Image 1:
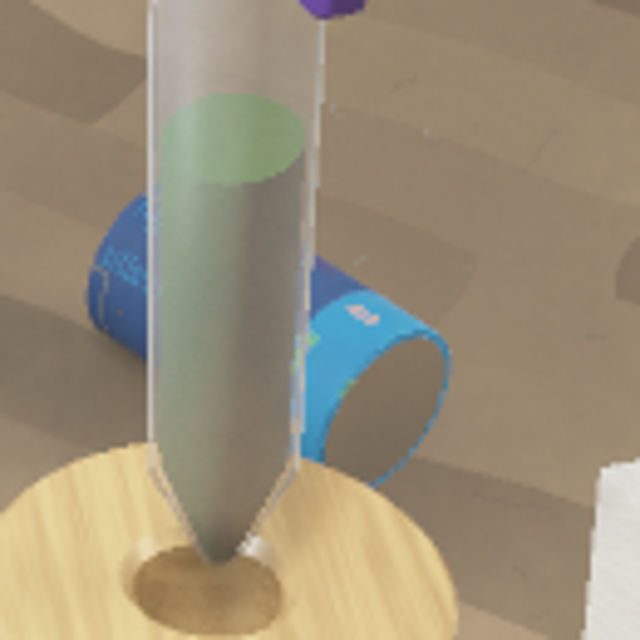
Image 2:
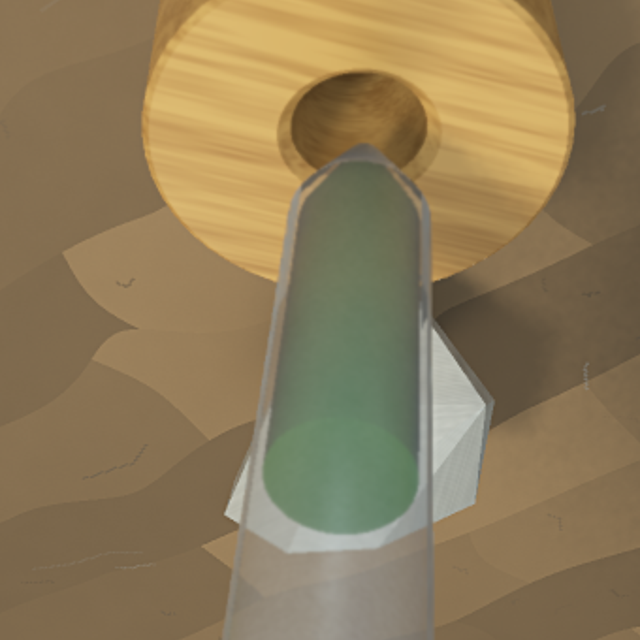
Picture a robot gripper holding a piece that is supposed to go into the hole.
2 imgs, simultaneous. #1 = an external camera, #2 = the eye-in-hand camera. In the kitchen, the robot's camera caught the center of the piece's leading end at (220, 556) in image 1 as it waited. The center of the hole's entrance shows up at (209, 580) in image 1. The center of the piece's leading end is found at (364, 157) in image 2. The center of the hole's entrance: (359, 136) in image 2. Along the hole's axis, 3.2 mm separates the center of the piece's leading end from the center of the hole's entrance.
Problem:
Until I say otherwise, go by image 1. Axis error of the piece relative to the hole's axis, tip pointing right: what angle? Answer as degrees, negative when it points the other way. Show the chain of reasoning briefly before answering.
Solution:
Tip at (220, 556)
50 mm back along its center line: (229, 264)
If it were straight, that would be at (269, 234)
The difference has a component of 35.2 px left
At about 8.14 px/mm, that's 35.2 / 8.14 = 4.3 mm
Its back end leans asin(4.3 / 50) = 5° that way, so its tip points right
Answer: 5
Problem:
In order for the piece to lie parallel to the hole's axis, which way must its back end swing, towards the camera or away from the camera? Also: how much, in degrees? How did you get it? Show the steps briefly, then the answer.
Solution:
If it were straight, the piece would be seen about 53° from end-on
It's seen about 45° from end-on
Its back end leans 53 - 45 = 8° towards the camera, so its tip points away from the camera
Answer: 8 deg away
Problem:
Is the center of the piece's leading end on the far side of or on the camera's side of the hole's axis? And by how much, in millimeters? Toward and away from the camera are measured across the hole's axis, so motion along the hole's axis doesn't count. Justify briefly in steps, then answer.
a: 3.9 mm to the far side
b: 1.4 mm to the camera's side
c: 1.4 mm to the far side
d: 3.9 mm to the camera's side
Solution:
Image 1: tip at (220, 556), hole at (209, 580)
Image 2: tip at (364, 157), hole at (359, 136)
Let g be the gap along the axis, d the offset away from image 1's camera, and s the offset to the right in image 1
s ≈ 0.9 mm
In image 1 it looks 3.4 mm out along the axis: 0.79 g + 0.61 d = 3.4
In image 2 it looks 0.6 mm across the axis (right is positive): 0.82 d - 0.58 s = 0.6
Solving: g = 3.2 mm, d = 1.4 mm
Answer: c
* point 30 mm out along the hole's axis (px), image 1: (237, 396)
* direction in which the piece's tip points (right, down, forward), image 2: [0.08, -0.52, 0.85]
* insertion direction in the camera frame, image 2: [0.02, -0.64, 0.77]
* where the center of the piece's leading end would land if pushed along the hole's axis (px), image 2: (363, 144)
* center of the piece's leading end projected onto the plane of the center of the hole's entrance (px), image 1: (217, 574)
